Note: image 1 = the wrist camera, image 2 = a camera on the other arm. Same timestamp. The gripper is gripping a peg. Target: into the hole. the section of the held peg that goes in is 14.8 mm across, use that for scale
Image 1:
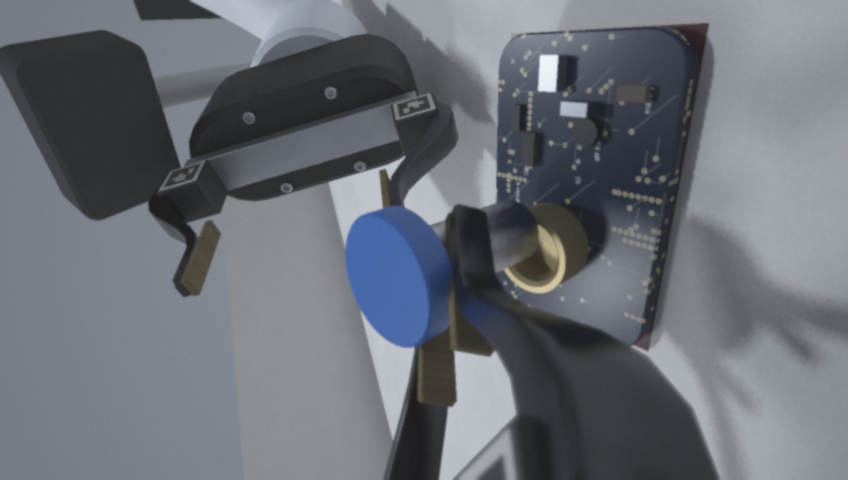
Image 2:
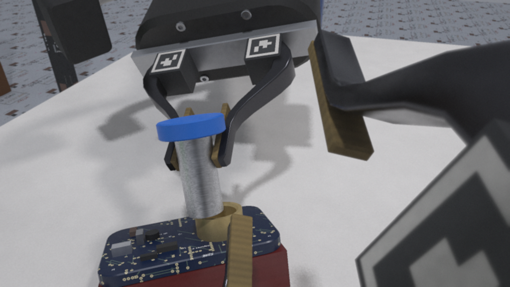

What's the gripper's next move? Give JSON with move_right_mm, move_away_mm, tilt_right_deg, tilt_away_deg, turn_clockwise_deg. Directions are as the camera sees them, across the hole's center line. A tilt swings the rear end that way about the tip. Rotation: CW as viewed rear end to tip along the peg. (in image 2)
{"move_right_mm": 5.1, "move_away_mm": 4.0, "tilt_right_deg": 2, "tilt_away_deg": -1, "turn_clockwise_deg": 0}
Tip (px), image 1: (512, 230)
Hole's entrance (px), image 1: (528, 253)
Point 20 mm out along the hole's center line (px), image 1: (470, 281)
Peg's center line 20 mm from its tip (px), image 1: (453, 254)
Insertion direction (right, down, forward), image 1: [0.75, -0.29, 0.59]
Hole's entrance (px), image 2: (218, 210)
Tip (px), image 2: (205, 211)
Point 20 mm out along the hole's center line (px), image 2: (212, 164)
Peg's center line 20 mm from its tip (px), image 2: (197, 164)
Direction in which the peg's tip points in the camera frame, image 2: [0.14, 0.97, 0.18]
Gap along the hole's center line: 1.8 mm
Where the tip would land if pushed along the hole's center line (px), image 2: (206, 215)
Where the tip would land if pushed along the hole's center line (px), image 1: (517, 228)
